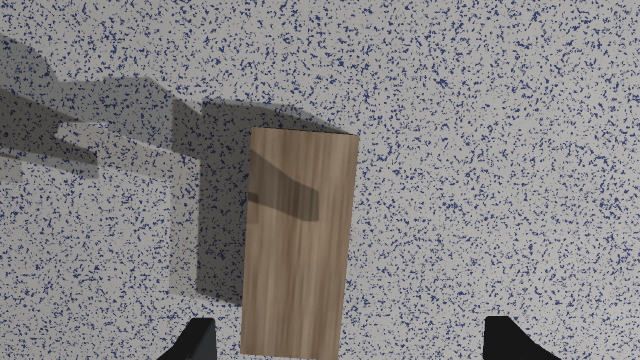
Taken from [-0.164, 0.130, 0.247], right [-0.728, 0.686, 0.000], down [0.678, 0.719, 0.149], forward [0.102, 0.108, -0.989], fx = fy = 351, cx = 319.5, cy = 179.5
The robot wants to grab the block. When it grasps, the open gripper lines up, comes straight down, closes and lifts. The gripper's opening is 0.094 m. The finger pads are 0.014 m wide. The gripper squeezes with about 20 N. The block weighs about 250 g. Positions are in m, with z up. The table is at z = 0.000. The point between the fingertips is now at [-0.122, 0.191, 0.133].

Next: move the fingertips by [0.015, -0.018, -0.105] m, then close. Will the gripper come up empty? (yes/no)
no
